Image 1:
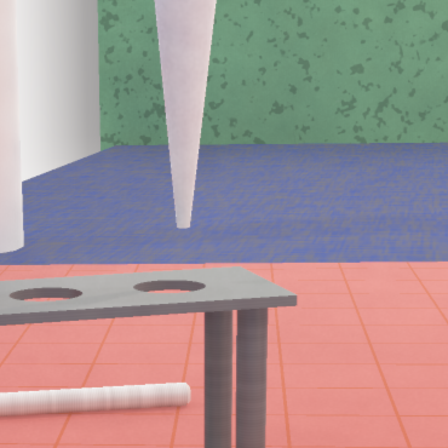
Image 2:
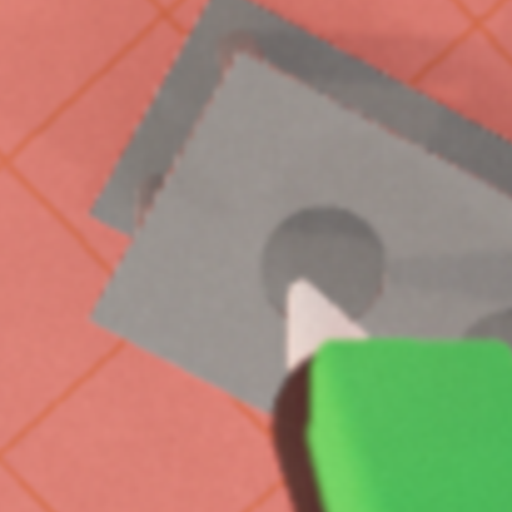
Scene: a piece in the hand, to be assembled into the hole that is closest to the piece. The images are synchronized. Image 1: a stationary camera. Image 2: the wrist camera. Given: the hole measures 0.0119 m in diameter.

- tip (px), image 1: (183, 227)
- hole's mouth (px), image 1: (169, 286)
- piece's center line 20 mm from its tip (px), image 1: (184, 100)
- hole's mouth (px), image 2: (323, 268)
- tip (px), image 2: (301, 292)
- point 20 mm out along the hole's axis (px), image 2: (345, 330)
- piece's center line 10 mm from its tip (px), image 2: (313, 320)
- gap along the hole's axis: 9.4 mm
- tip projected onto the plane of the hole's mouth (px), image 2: (292, 264)
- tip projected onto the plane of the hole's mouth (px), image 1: (183, 284)
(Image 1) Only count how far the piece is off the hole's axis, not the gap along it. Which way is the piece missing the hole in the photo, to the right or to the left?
It's missing it to the right.
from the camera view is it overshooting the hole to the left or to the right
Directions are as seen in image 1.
to the right
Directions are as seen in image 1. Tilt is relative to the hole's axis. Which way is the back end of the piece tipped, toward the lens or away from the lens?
Toward the lens
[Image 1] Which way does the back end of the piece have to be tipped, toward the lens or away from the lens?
Away from the lens
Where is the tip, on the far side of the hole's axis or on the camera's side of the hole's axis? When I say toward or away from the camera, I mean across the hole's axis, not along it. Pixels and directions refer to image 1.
far side
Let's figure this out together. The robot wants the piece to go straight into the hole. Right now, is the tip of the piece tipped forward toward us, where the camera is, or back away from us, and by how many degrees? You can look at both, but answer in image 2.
Back away from us, 2 degrees.
